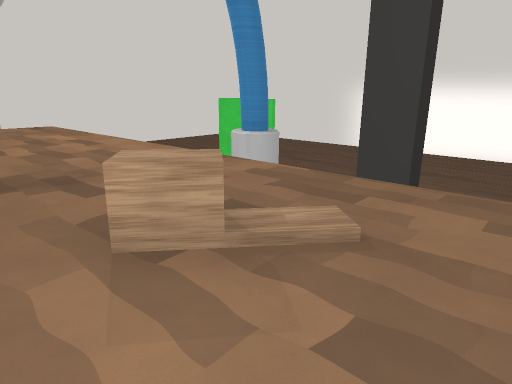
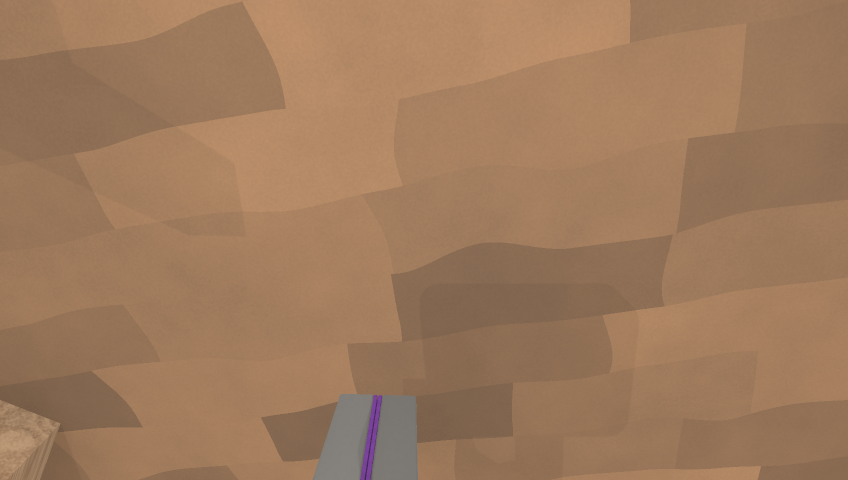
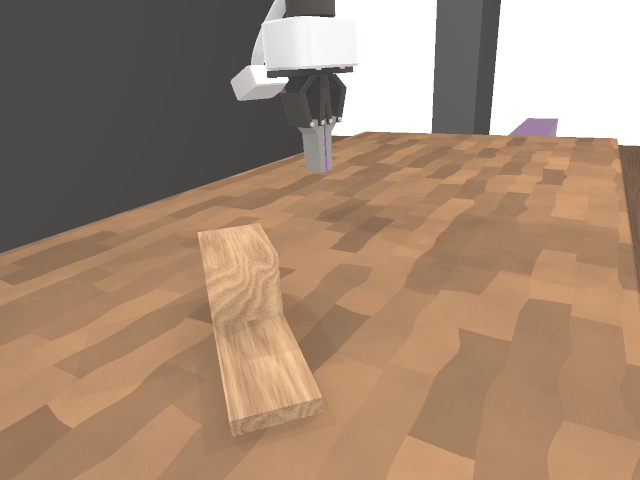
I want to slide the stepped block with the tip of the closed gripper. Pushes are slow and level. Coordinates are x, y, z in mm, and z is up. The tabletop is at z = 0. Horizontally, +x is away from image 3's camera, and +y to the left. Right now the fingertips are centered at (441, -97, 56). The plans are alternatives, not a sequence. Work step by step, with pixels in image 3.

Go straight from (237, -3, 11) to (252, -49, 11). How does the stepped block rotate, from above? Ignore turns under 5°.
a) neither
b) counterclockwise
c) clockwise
Center of mass: (242, 291)
Path: (177, 314) to (251, 299)
Looking along the push, its line passes 6 mm left of the center of mass.
Pushing on the left turns it clockwise.
Answer: c

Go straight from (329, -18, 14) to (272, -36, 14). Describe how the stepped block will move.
Center of mass: (242, 291)
Path: (227, 253) to (236, 282)
Looking along the push, its line passes 1 mm right of the center of mass.
That leaves almost no lever to turn it.
Answer: It slides along with almost no turn.

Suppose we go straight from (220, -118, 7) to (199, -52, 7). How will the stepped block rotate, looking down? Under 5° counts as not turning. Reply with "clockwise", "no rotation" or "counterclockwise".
Center of mass: (242, 291)
Path: (357, 325) to (243, 351)
Looking along the push, its line passes 45 mm left of the center of mass.
Pushing on the left turns it clockwise.
Answer: clockwise

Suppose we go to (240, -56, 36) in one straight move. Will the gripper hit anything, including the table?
Path of the gripper's tip: (318, 169) to (254, 273)
Height above the table: 56 mm to 36 mm
After 152 mm, a finger hits the stepped block at (258, 223).
Answer: Yes.

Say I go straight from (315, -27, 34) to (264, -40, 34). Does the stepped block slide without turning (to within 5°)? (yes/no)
Center of mass: (242, 291)
Path: (232, 235) to (237, 261)
Looking along the push, its line passes 1 mm right of the center of mass.
That leaves almost no lever to turn it.
Answer: yes
